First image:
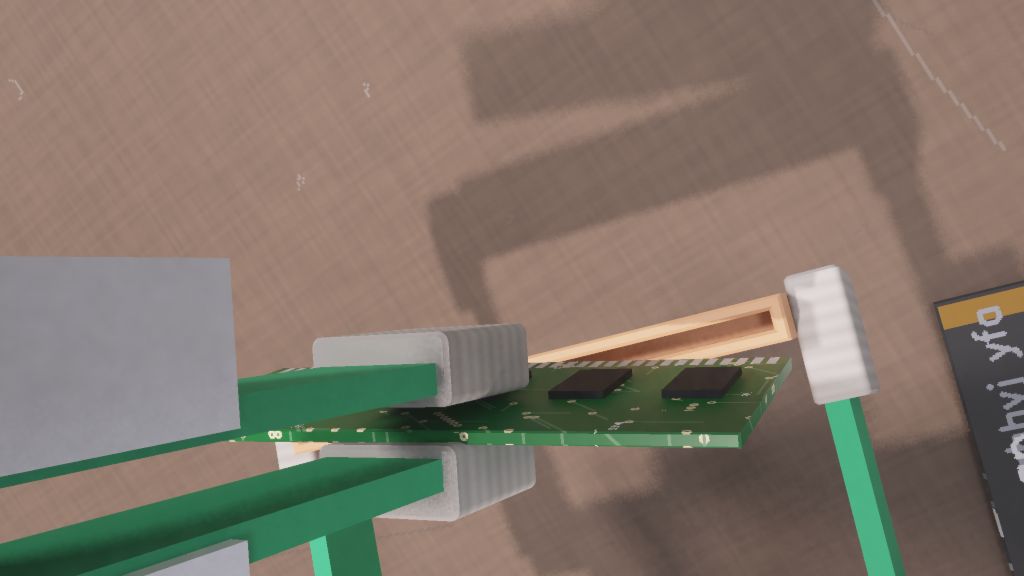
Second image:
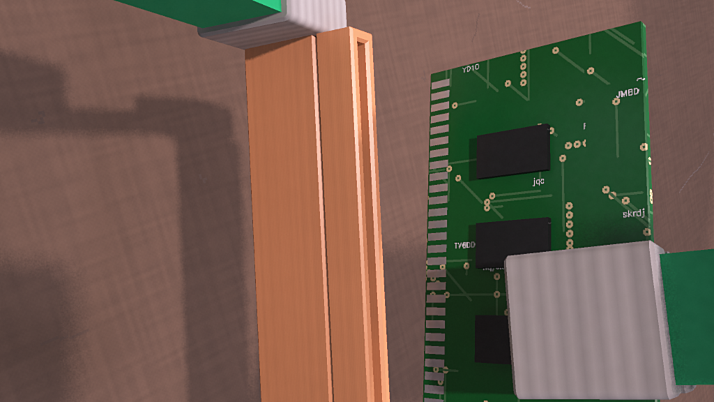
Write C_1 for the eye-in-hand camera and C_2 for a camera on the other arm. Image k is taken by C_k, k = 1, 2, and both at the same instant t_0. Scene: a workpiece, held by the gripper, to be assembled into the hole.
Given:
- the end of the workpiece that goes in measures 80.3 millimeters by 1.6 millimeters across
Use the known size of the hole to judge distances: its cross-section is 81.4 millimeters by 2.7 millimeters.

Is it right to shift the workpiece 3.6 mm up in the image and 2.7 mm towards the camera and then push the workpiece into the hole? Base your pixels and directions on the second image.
Not yet. Tilt the workpiece's tail end 8° away from the camera, pivoting on its leading end. Turn it 12° counterclockwise, as seen from its tail end. Then make that move, and slide it straight in.

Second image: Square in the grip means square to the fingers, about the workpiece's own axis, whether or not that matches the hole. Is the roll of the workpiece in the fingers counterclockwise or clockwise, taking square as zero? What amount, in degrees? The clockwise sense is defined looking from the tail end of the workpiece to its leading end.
Clockwise, 1°
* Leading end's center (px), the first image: [510, 368]
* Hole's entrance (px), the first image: [512, 382]
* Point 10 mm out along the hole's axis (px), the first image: [485, 389]
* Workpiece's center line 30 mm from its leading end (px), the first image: [410, 423]
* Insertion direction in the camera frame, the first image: [0.38, -0.01, 0.93]
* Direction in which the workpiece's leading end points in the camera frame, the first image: [0.39, -0.15, 0.91]
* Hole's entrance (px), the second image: [374, 287]
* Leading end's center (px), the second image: [427, 310]
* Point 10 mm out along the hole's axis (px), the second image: [429, 288]
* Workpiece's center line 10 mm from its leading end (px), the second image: [481, 311]
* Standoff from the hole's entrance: 8.4 mm
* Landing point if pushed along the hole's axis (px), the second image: [382, 308]
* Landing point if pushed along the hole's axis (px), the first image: [531, 363]

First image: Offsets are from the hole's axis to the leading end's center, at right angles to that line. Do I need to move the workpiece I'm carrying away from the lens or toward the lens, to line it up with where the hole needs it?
I need to move it away from the lens.

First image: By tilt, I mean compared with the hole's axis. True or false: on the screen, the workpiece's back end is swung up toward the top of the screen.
False
